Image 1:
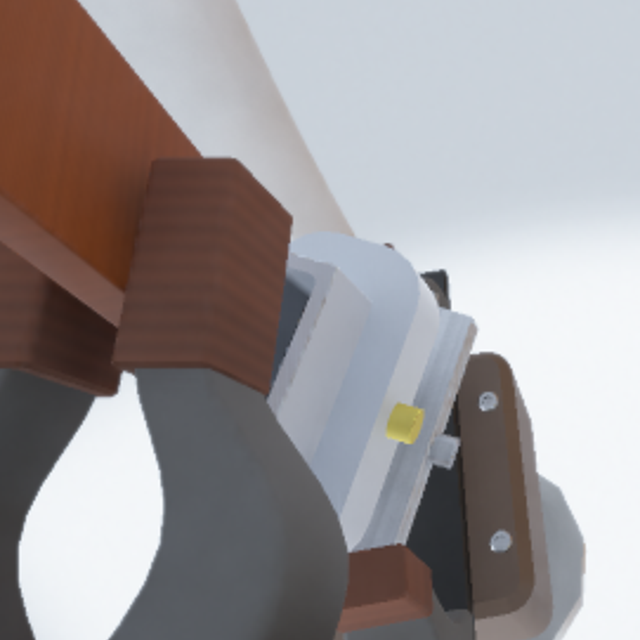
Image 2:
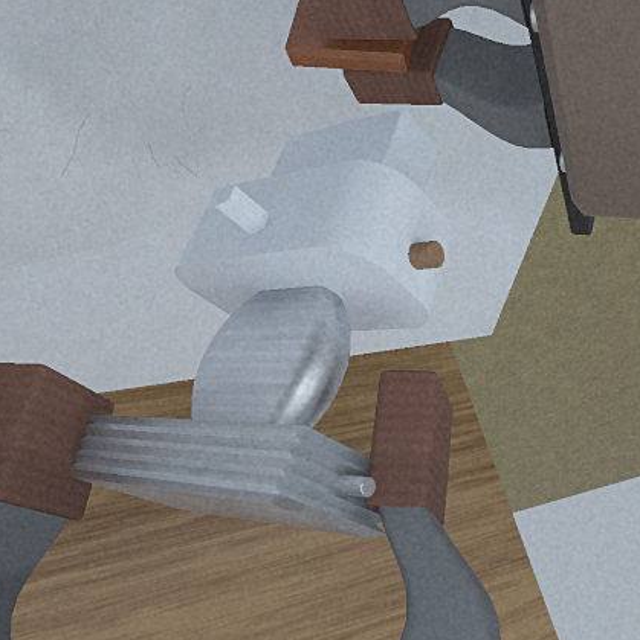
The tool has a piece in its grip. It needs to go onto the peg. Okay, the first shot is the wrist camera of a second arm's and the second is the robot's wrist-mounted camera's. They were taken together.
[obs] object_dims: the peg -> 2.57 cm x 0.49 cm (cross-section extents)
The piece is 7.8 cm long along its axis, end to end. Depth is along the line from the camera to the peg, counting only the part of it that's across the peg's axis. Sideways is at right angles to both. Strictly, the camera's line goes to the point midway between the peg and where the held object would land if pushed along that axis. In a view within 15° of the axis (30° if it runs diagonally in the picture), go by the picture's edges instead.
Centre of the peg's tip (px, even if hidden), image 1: [186, 257]
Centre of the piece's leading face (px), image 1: [255, 363]
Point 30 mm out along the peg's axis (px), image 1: [272, 343]
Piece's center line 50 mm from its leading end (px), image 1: [353, 416]
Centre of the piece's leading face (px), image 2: [361, 143]
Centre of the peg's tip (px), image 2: [345, 64]
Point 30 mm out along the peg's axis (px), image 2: [318, 174]
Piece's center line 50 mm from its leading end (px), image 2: [275, 356]
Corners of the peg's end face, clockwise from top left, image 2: [287, 53], [399, 60], [403, 74], [293, 67]
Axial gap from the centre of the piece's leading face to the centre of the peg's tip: 0.020 m
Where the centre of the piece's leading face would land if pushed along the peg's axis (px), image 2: [377, 70]
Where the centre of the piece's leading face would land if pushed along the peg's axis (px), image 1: [193, 307]
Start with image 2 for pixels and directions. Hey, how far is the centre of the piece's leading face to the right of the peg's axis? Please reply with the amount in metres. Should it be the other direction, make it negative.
+0.007
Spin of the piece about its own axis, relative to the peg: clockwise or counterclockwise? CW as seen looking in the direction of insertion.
Counterclockwise
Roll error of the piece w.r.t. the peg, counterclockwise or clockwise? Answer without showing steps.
Counterclockwise
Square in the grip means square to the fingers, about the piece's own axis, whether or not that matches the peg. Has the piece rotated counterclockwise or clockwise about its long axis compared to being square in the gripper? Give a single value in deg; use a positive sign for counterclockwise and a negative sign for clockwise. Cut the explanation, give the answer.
+25
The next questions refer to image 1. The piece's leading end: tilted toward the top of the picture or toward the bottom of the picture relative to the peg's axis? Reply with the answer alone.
Down
